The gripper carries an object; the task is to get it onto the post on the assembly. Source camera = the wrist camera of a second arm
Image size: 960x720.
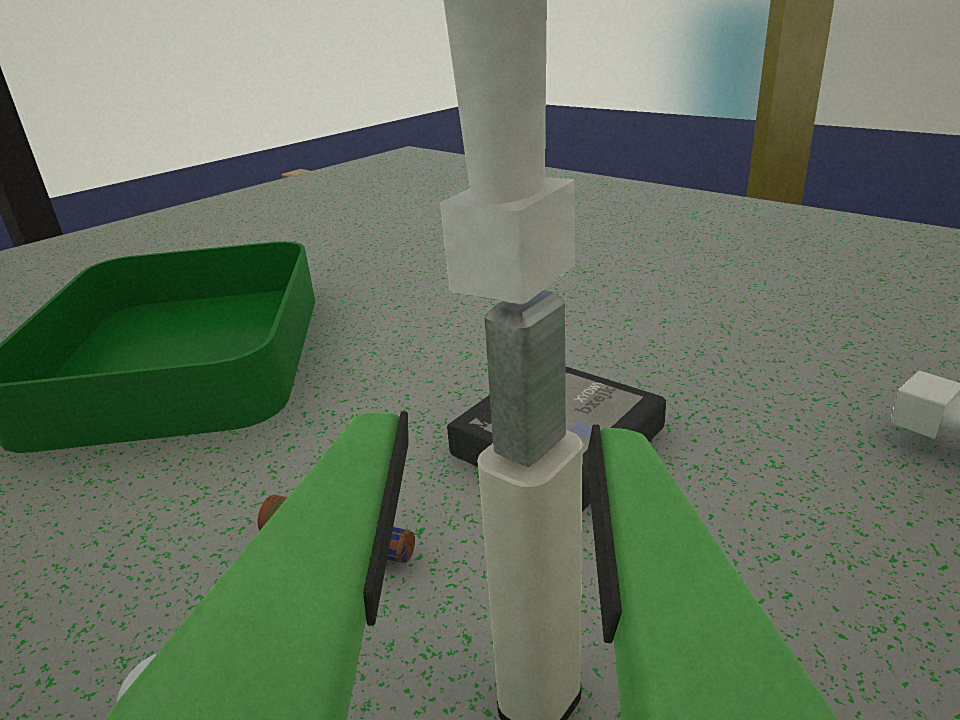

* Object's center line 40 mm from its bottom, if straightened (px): (502, 32)
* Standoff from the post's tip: 4.3 mm
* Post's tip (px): (524, 298)
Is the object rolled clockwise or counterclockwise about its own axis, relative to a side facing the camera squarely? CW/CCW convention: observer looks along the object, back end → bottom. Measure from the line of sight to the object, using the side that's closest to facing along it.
Clockwise
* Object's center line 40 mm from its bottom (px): (498, 32)
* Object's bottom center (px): (513, 278)
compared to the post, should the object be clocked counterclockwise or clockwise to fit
clockwise
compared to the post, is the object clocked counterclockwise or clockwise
counterclockwise
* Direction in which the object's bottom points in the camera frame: [0.09, 0.88, 0.47]
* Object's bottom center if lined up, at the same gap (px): (523, 276)
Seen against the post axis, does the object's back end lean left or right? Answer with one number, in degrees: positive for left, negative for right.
0.9
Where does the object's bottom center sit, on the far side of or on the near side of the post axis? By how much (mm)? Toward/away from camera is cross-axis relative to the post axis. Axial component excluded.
Near side, 0.5 mm
